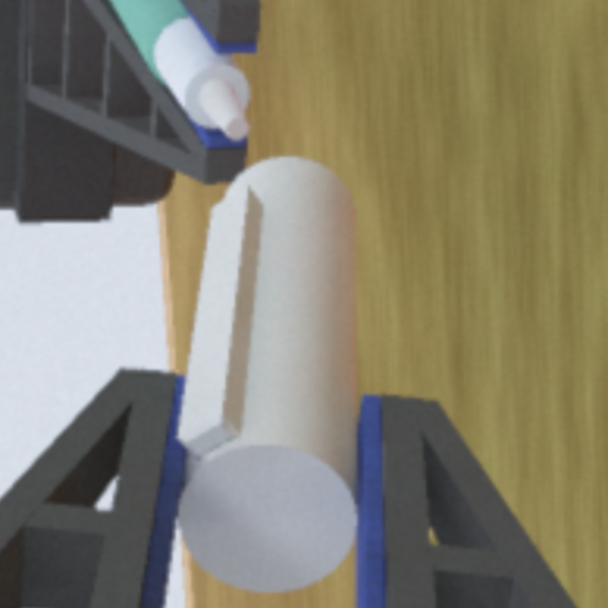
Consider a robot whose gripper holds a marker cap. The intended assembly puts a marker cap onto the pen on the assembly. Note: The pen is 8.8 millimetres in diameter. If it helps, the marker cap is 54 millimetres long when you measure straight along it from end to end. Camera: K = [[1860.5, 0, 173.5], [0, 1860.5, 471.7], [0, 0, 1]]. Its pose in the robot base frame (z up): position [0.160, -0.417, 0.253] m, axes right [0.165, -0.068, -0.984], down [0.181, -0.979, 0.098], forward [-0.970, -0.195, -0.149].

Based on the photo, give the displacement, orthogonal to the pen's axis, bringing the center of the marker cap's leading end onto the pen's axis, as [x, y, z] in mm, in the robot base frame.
[-1.3, -2.9, -2.5]
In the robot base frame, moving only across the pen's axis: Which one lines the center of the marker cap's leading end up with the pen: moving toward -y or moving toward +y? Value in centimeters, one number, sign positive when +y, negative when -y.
-0.29
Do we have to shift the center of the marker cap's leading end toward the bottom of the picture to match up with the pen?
Yes
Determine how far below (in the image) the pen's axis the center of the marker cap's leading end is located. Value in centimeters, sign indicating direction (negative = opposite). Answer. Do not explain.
-0.32
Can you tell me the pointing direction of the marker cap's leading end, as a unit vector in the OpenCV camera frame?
[0.08, -0.54, 0.84]
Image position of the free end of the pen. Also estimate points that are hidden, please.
[237, 128]
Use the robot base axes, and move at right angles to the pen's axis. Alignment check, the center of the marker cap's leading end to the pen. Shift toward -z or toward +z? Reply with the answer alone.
-z
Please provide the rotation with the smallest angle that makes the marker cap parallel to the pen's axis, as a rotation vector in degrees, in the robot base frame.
[7, 16, -1]
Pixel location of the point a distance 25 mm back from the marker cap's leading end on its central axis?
[279, 338]
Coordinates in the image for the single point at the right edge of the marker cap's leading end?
[355, 220]
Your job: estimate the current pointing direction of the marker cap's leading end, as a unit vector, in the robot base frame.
[-0.90, 0.36, -0.26]
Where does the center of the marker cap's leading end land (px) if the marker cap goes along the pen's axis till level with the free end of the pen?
[216, 104]
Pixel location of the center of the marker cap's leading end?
[288, 218]
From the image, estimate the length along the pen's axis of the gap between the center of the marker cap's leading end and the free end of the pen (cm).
3.04
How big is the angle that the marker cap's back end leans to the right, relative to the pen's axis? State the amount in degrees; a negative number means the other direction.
-17
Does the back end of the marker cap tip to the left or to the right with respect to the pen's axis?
Left
